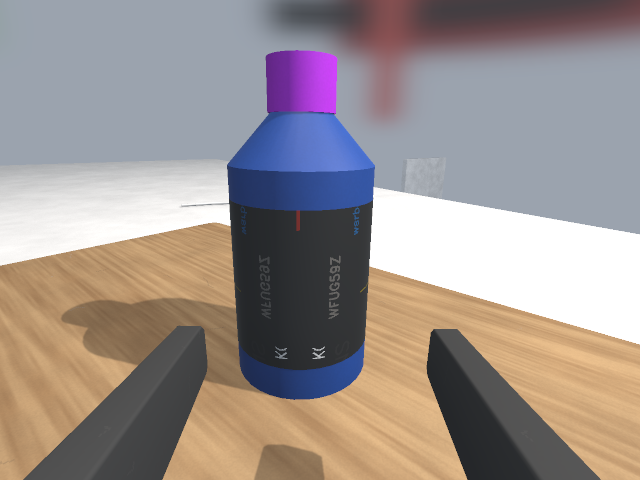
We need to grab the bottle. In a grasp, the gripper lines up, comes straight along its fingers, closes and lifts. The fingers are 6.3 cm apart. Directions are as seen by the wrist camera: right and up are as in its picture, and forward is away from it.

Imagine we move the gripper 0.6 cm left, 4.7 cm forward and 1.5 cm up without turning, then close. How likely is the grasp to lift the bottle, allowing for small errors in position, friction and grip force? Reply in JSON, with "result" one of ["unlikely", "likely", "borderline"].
{"result": "borderline"}
